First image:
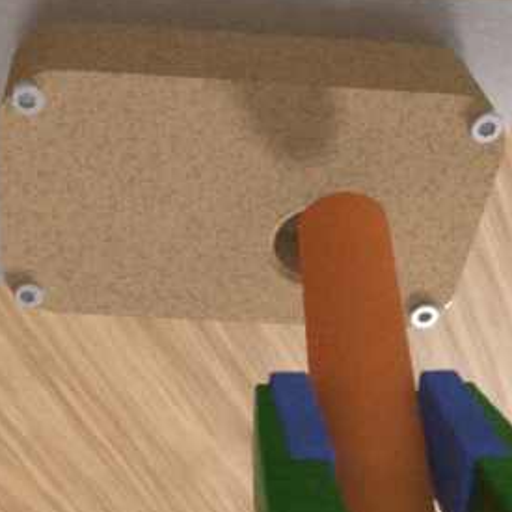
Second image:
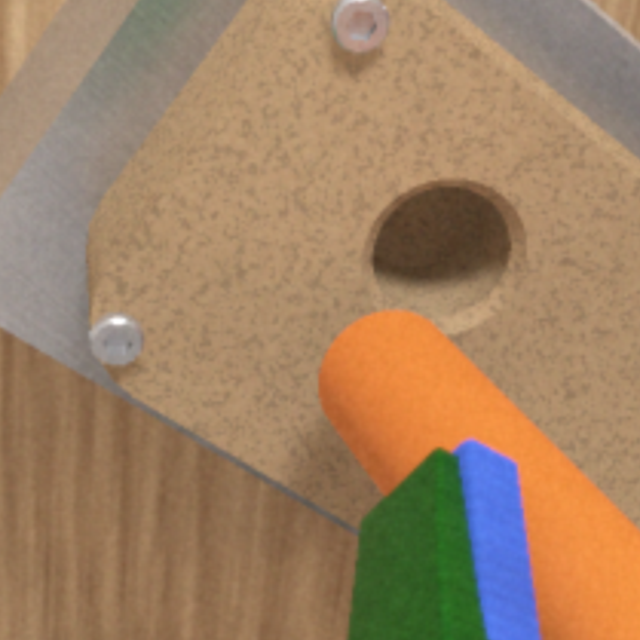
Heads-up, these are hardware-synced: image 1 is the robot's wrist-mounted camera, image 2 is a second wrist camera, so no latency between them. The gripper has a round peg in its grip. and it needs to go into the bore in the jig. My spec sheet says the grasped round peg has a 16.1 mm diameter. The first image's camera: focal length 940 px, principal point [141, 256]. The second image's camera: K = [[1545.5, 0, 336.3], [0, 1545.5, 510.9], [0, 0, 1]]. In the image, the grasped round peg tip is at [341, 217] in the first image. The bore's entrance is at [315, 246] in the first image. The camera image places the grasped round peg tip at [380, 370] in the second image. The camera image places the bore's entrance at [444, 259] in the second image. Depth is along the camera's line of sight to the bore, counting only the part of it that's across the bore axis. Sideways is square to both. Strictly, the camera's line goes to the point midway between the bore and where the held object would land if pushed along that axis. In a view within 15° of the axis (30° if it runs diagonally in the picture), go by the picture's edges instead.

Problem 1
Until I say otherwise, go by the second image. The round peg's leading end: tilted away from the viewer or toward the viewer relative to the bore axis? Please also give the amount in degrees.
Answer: 1° away

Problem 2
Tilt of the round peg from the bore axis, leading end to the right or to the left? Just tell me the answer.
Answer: Left

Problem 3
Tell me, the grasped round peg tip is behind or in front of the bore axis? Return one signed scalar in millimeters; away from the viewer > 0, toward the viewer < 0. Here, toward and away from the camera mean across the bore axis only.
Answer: 5.1

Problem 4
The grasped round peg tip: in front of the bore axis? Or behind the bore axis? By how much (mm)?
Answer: 5.1 mm behind

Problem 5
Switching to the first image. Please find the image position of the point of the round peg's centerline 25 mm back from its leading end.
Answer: [353, 320]

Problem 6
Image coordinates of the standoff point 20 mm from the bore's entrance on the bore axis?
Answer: [332, 311]

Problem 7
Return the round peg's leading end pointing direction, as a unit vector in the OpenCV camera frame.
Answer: [0.07, -0.71, 0.70]

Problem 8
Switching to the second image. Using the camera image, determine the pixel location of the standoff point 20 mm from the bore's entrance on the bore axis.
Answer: [485, 337]

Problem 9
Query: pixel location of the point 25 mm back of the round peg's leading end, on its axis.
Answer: [460, 464]

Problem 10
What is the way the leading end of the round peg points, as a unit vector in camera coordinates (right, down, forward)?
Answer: [-0.30, -0.46, 0.84]

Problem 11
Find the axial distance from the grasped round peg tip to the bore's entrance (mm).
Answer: 8.4

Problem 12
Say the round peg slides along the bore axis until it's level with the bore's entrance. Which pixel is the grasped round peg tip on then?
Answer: [367, 337]

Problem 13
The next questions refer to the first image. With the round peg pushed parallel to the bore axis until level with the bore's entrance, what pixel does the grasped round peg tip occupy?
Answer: [334, 192]
